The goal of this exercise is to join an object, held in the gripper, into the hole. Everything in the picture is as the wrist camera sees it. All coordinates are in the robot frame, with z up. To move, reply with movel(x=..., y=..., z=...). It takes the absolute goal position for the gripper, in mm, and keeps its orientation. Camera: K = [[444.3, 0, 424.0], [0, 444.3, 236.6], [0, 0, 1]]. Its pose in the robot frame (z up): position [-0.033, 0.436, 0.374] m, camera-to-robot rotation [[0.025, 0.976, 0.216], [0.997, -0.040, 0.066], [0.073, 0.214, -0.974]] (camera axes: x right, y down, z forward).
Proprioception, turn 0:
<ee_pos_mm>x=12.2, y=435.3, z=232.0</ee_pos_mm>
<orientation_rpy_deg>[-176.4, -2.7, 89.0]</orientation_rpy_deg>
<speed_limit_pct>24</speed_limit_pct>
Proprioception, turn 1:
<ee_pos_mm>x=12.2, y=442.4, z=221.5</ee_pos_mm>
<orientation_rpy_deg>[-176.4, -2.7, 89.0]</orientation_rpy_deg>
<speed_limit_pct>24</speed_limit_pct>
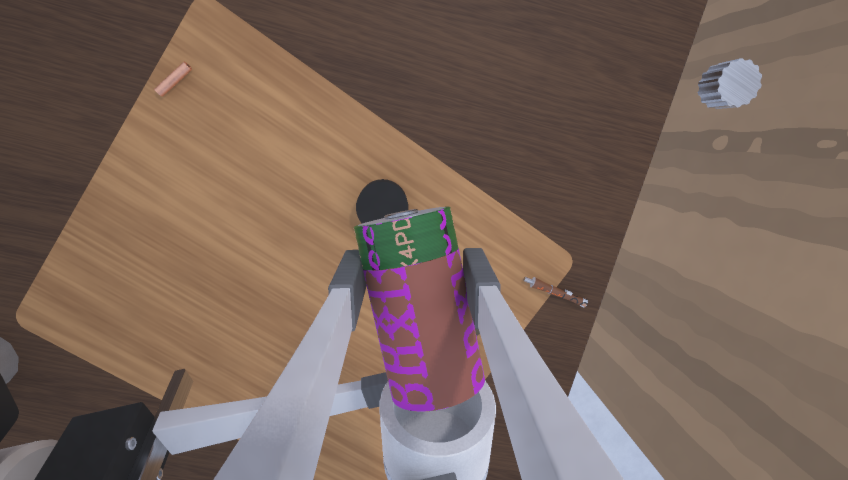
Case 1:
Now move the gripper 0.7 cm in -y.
movel(x=12.2, y=435.4, z=221.5)
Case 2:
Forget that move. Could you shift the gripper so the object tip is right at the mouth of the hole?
movel(x=26.3, y=443.2, z=208.5)
